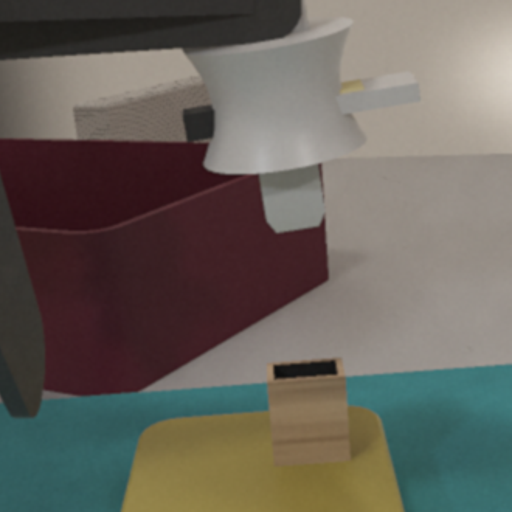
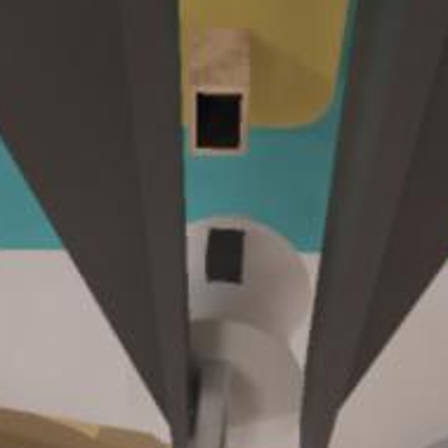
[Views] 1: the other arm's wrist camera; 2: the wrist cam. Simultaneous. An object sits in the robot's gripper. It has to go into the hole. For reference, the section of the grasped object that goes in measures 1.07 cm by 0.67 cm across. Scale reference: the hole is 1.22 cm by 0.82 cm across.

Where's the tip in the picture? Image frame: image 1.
x=297, y=225
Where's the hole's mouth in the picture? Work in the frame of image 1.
x=305, y=369
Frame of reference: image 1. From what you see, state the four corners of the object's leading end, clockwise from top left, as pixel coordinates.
x=275, y=224, x=317, y=217, x=319, y=225, x=276, y=232
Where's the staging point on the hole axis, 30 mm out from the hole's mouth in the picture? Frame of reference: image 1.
x=293, y=215
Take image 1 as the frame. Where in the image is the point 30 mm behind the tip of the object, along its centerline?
x=271, y=62
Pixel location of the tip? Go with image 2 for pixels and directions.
x=234, y=234
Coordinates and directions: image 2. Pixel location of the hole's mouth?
x=218, y=121
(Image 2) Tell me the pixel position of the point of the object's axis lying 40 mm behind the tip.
x=212, y=424
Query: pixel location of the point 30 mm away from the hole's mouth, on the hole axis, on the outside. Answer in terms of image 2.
x=219, y=242
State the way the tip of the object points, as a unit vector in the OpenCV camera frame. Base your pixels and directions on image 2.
[0.09, -0.78, 0.62]
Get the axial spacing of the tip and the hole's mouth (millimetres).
27.7 mm
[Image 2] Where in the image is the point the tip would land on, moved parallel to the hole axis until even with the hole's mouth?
x=232, y=124
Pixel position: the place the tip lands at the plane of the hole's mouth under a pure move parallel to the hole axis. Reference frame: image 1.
x=307, y=364
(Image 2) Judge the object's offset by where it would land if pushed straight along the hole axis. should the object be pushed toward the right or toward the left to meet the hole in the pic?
toward the left
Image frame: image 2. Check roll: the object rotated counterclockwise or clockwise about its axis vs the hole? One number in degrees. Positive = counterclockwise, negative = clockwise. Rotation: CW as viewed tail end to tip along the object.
1
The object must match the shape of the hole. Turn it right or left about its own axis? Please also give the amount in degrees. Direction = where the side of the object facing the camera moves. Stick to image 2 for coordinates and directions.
right, 1°
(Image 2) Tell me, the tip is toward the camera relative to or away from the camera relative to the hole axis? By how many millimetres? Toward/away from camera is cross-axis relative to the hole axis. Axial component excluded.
away, 0.6 mm
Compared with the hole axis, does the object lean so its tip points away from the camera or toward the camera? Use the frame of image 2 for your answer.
away
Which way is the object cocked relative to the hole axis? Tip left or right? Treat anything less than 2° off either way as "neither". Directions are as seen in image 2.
right
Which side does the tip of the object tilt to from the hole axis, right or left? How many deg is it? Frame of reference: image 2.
right, 5°
